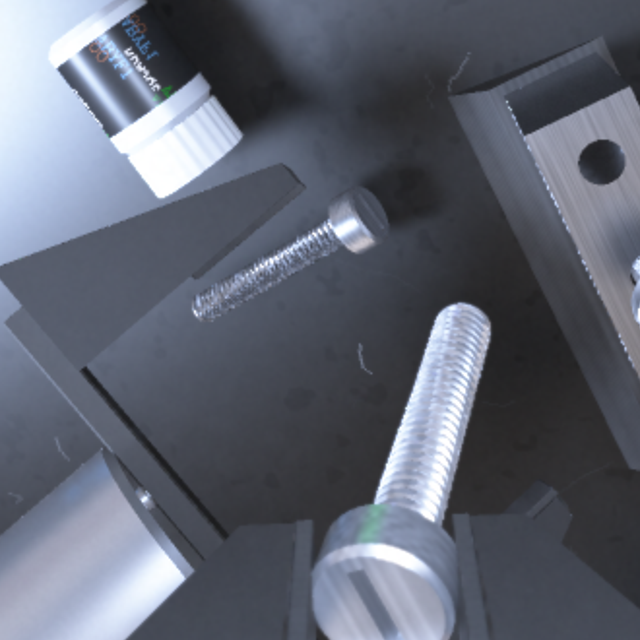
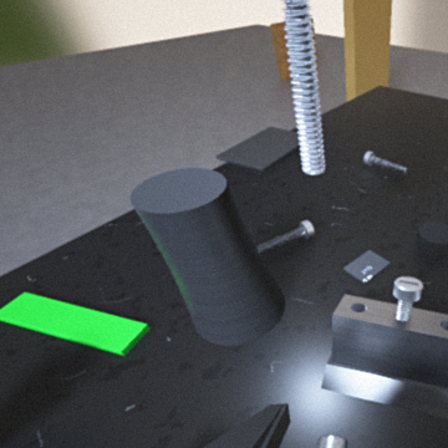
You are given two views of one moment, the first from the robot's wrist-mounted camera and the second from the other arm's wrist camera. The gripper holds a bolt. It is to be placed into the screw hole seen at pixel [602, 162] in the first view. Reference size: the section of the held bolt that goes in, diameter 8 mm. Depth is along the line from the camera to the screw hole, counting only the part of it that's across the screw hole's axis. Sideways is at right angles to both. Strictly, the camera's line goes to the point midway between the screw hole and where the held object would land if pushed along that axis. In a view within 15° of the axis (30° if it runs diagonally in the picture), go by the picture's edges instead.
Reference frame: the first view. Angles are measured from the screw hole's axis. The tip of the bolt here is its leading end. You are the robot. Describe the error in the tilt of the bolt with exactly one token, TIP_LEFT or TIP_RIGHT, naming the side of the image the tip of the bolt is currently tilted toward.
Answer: TIP_RIGHT

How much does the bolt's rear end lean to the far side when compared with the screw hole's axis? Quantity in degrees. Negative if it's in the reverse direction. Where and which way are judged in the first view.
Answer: 1
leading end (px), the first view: (463, 326)
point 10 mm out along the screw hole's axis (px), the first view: (612, 176)
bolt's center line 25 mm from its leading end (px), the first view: (432, 430)
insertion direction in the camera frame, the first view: [-0.01, -0.24, 0.97]
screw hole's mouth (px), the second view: (358, 307)
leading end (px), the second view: (314, 170)
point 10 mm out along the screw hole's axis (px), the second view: (359, 292)
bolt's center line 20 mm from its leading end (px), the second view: (307, 104)
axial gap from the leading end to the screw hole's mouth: 75 mm
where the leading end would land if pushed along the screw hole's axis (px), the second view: (316, 335)
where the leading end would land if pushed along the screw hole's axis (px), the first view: (431, 173)

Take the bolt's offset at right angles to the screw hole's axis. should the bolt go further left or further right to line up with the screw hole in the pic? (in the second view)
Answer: further right

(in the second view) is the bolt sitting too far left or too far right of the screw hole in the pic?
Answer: too far left
